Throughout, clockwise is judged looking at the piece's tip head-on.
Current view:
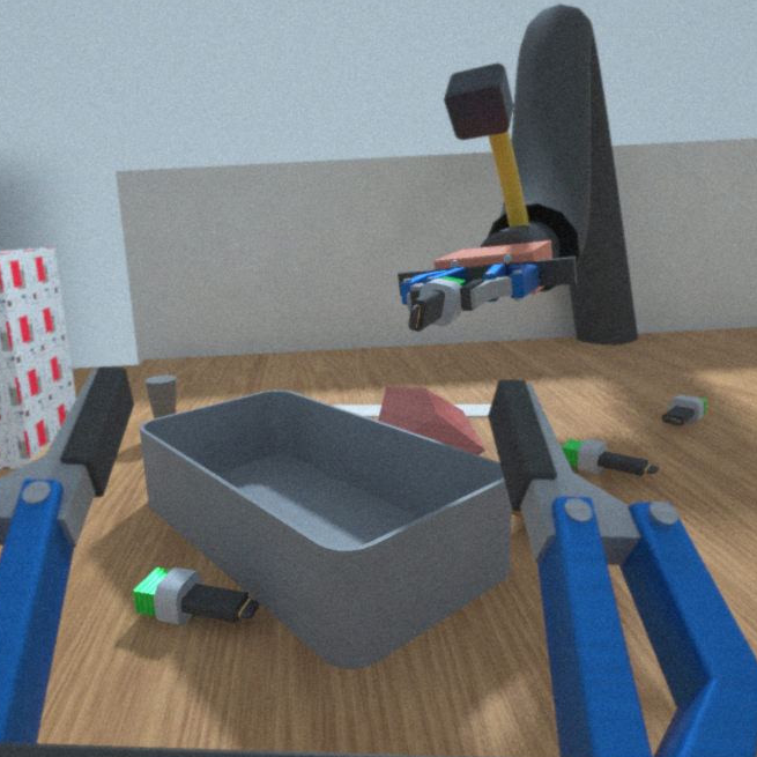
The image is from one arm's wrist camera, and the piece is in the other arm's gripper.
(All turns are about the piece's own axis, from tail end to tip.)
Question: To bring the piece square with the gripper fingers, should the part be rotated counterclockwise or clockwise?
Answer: counterclockwise
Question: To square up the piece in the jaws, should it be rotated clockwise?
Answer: no
